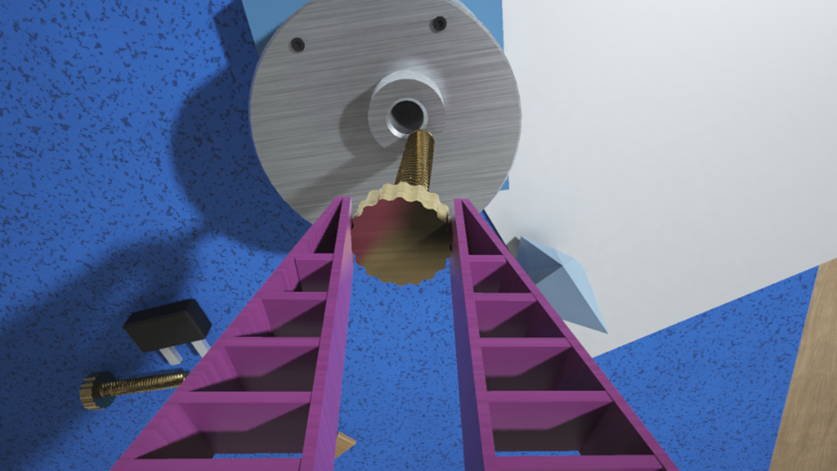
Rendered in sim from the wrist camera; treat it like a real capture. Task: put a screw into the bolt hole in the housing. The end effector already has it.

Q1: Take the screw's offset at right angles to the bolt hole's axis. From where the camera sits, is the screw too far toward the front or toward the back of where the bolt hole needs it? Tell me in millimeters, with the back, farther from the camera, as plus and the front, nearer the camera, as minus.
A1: +8 mm

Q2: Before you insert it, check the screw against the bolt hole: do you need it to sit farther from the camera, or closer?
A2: Closer

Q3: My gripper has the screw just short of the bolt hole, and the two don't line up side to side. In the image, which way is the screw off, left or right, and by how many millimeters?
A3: Right, 4 mm

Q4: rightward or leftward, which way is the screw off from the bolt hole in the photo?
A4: rightward

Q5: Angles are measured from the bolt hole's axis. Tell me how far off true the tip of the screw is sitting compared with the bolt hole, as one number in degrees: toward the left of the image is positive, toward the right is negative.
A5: -6°

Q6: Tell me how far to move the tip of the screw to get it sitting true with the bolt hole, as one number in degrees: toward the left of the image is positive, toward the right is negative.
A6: 6°
